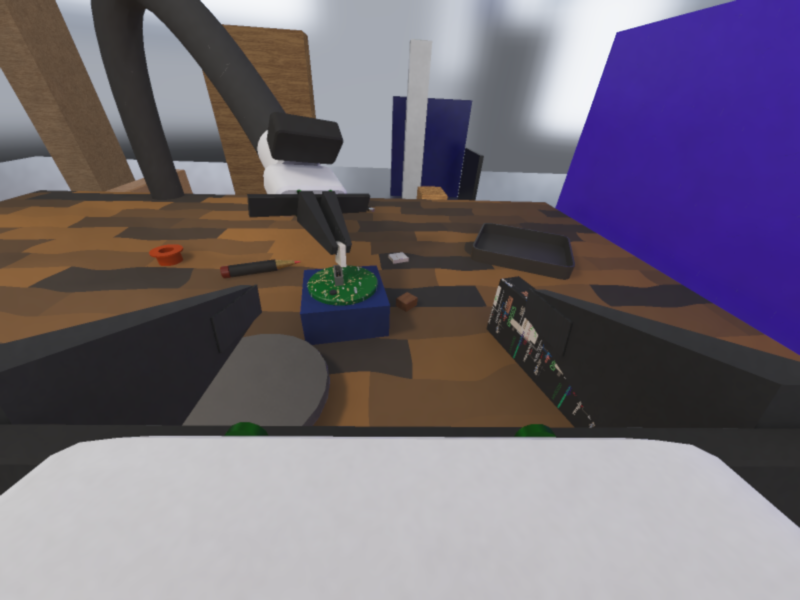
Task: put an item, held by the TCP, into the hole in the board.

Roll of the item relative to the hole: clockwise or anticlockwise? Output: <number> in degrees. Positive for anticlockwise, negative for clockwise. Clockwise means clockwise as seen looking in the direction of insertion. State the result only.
12

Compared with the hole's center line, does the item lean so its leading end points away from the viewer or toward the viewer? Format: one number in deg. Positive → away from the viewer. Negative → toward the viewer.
-14

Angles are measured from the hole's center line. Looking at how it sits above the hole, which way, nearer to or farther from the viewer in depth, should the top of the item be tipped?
Toward the viewer

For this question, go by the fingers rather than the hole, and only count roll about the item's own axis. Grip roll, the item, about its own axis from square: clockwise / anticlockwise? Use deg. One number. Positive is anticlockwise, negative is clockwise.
-11

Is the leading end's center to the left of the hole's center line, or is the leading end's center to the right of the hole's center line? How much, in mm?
3.3 mm right

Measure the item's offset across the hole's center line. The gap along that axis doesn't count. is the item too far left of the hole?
no

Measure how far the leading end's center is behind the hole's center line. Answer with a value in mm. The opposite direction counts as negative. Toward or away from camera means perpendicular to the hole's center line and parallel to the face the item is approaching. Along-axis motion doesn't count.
3.7

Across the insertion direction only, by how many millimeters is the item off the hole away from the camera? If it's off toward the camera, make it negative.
+3.7 mm
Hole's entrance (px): (338, 270)
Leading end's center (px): (340, 264)
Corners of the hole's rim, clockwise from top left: (334, 265), (340, 265), (341, 276), (335, 276)
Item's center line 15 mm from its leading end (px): (339, 249)
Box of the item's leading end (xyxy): [335, 261, 346, 267]
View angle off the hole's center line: 61 deg
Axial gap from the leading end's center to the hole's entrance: 5.1 mm
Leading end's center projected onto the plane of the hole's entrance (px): (341, 268)
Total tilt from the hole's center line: 14 deg
